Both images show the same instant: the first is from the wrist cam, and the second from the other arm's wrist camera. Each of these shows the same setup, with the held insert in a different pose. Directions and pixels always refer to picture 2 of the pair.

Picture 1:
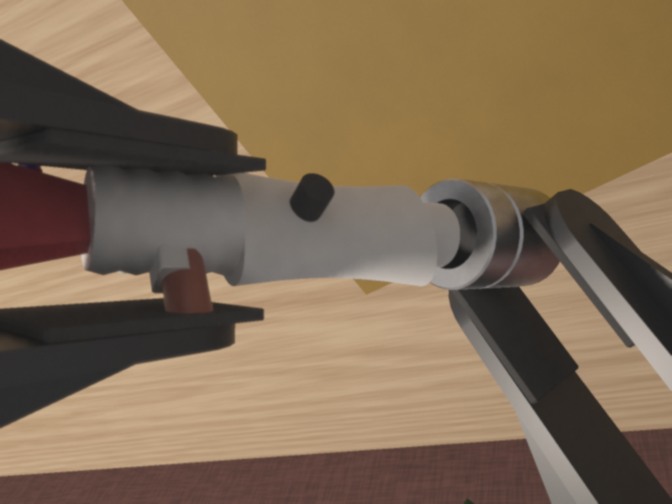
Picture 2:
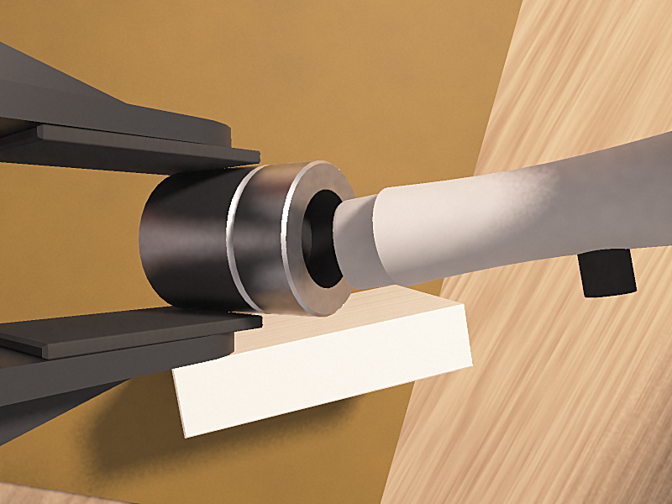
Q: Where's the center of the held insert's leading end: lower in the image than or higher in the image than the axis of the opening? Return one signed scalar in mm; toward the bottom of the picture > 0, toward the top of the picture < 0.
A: 0.9
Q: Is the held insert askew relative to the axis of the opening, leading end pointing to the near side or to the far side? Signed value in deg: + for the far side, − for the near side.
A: -8
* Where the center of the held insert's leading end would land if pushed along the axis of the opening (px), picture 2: (323, 245)

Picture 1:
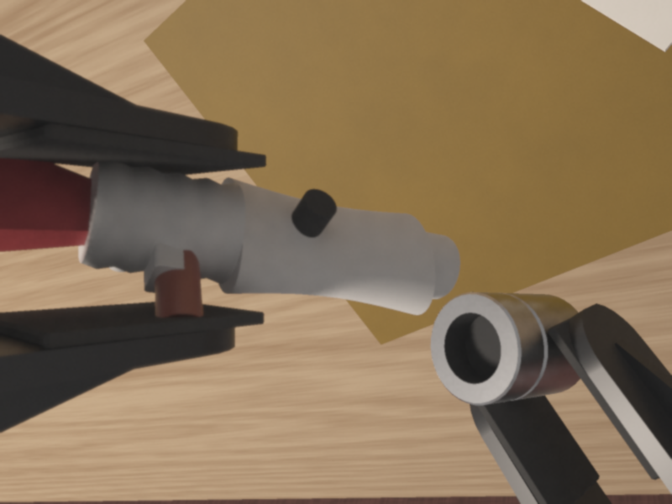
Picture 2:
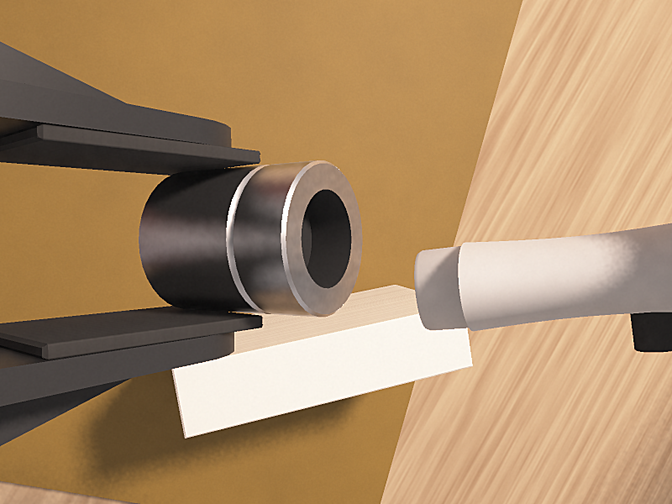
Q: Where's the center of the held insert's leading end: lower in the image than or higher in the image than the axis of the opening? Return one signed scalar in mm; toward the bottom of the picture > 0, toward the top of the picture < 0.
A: 7.0
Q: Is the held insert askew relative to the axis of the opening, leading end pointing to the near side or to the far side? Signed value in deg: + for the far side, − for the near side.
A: -10
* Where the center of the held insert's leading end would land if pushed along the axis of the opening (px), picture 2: (370, 288)

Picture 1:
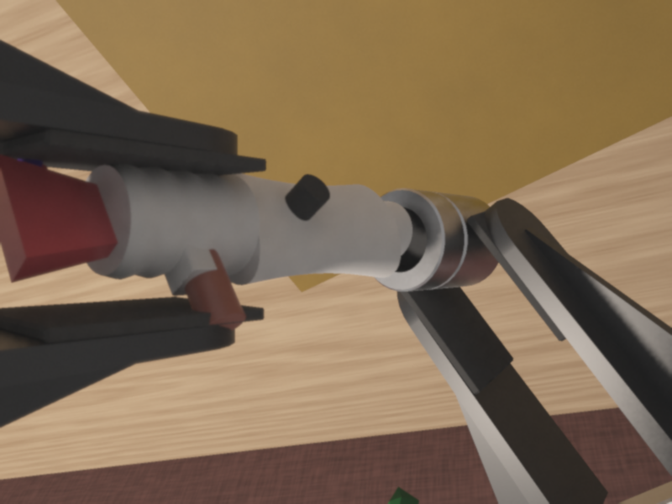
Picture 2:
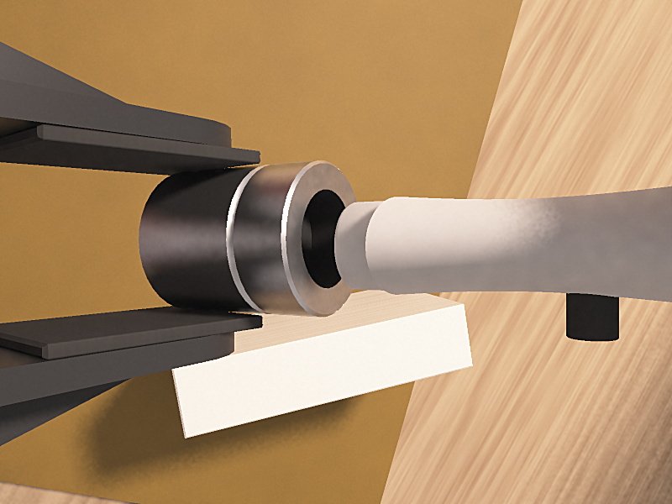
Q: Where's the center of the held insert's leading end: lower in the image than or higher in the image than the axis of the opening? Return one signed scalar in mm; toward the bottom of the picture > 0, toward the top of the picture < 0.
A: 1.0
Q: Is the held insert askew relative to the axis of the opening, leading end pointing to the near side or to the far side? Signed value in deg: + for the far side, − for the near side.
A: 0
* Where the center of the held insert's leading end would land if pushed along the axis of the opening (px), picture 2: (333, 246)
